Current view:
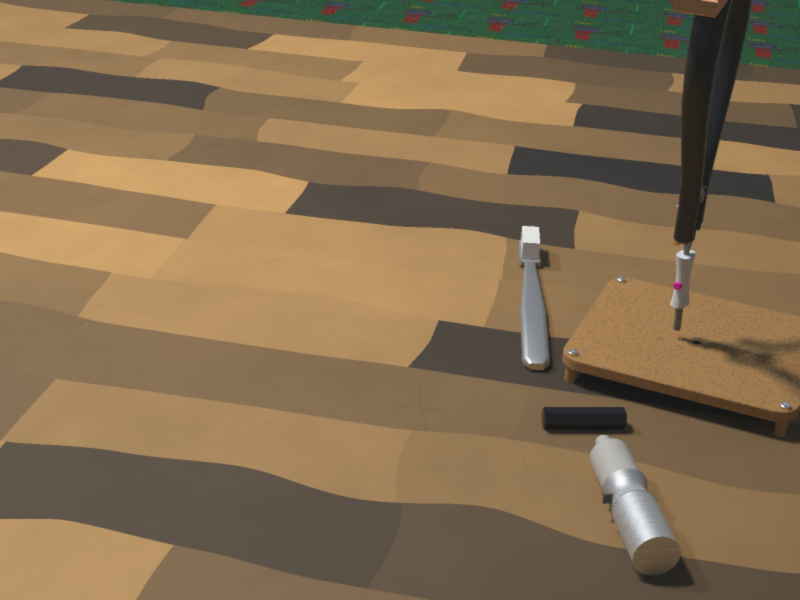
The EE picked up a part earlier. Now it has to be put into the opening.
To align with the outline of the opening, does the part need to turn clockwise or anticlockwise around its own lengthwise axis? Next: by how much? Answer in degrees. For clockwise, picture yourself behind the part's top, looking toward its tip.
Unclear from this view: probably between 4° clockwise and 56° anticlockwise. I'd look again from closer, or from another side.
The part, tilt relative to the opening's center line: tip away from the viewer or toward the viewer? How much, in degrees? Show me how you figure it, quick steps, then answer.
If it were straight, the part would be seen about 62° from end-on
It's seen about 59° from end-on
Its top leans 62 - 59 = 3° toward the viewer, so its tip points away from the viewer
Answer: Away, 3°
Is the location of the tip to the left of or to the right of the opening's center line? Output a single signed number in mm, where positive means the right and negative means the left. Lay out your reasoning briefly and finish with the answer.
Tip at (676, 329), opening at (696, 342)
Gap along the axis ≈ 4.6 mm
Pushed straight in, it lands at (675, 337)
Its miss has a component of 22.1 px to the left
Scale that way ≈ 2.22 px/mm
Offset = 22.1 / 2.22 = 10.0 mm
Answer: -10.0
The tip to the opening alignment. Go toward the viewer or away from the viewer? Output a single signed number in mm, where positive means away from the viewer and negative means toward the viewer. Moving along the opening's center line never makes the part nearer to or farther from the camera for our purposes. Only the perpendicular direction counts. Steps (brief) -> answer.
Tip at (676, 329), opening at (696, 342)
Gap along the axis ≈ 4.6 mm
Pushed straight in, it lands at (675, 337)
Its miss has a component of 1.0 px away from the viewer
Scale that way ≈ 1.04 px/mm
Offset = 1.0 / 1.04 = 1.0 mm
Answer: -1.0
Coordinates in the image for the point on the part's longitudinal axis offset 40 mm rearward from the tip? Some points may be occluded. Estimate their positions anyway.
(686, 252)
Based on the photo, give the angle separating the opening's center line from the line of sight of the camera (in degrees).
61°
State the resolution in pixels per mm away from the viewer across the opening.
1.0
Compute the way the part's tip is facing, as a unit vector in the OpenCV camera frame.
[0.01, 0.86, 0.51]
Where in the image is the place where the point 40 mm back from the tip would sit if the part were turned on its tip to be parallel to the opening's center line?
(689, 251)
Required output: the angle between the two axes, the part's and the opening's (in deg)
3°
